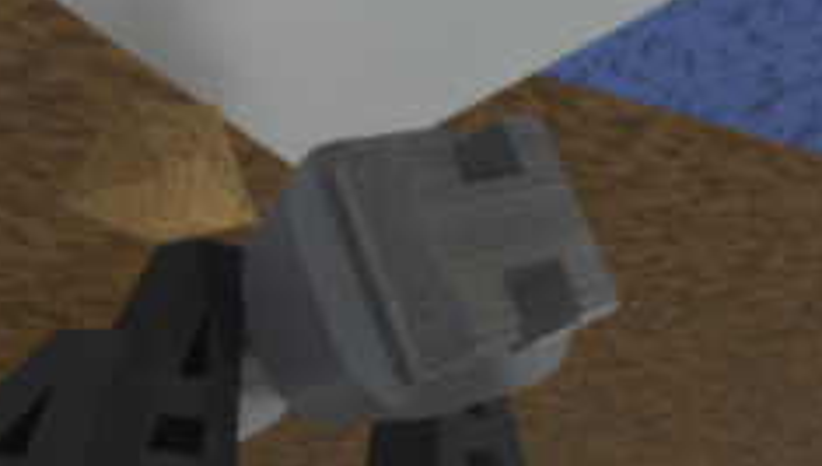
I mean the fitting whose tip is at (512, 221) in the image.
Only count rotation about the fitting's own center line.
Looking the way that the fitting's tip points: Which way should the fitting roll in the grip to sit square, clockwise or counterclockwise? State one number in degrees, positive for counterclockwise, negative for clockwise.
+19.8

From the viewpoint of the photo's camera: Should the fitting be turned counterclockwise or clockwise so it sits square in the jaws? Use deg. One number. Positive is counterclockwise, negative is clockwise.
-19.8

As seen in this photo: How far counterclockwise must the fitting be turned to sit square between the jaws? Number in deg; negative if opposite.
-19.8
